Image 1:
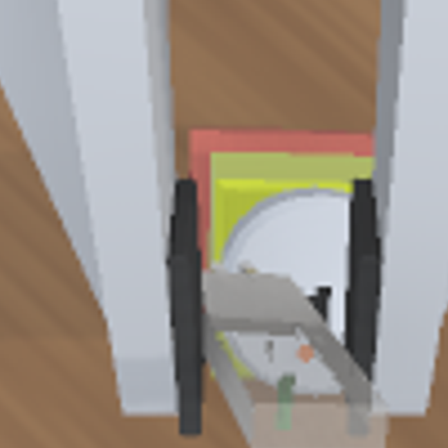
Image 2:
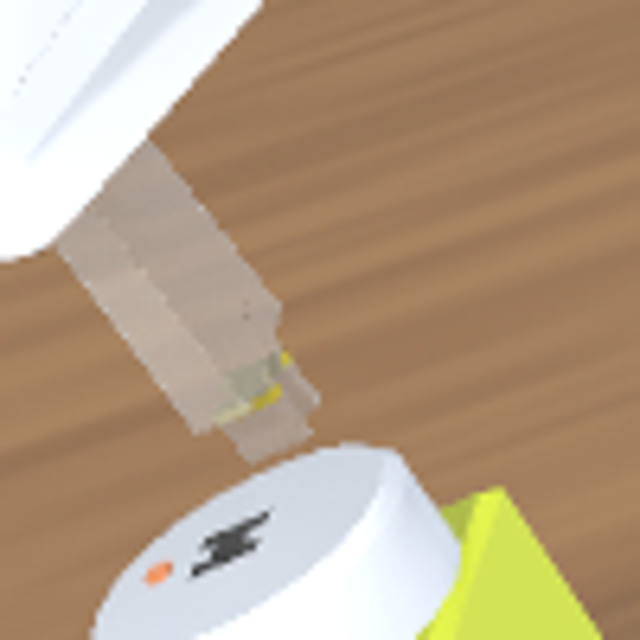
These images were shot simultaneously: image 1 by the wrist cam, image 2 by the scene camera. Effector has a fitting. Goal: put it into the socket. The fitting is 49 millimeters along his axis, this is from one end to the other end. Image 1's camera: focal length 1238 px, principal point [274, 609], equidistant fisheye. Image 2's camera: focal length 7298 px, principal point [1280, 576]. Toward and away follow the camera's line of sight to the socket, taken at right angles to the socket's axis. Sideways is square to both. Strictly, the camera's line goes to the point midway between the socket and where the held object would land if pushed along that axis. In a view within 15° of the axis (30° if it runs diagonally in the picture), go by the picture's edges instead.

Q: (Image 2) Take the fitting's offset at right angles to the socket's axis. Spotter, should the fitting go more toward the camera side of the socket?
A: Yes

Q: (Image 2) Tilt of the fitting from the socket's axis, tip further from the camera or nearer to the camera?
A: Further

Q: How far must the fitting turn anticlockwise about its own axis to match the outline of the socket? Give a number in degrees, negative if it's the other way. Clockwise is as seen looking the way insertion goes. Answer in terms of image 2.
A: 2

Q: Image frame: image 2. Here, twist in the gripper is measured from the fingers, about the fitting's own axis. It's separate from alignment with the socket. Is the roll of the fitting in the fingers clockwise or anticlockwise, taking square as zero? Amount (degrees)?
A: Clockwise, 4 degrees

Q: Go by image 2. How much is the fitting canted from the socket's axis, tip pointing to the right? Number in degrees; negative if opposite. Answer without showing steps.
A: 3

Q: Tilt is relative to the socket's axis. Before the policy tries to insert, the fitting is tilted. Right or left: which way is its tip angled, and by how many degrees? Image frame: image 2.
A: Right, 3 degrees

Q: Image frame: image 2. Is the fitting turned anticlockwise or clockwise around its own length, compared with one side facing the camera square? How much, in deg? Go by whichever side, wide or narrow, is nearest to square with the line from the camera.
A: Hard to tell from this view: somewhere between 59 degrees clockwise and 16 degrees clockwise. I'd look again from closer, or from another side.
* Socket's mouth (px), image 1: [307, 307]
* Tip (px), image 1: [228, 281]
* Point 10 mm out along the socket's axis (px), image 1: [316, 330]
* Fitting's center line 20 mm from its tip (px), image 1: [257, 327]
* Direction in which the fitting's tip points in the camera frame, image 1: [-0.17, -0.47, 0.87]
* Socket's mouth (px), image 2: [229, 544]
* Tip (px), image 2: [285, 431]
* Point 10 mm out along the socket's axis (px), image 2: [145, 423]
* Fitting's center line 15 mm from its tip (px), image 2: [156, 262]
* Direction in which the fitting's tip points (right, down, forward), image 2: [0.48, 0.71, 0.51]
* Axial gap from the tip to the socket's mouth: 0.2 cm
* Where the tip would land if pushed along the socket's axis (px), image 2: [300, 454]
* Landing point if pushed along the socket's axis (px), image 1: [228, 278]
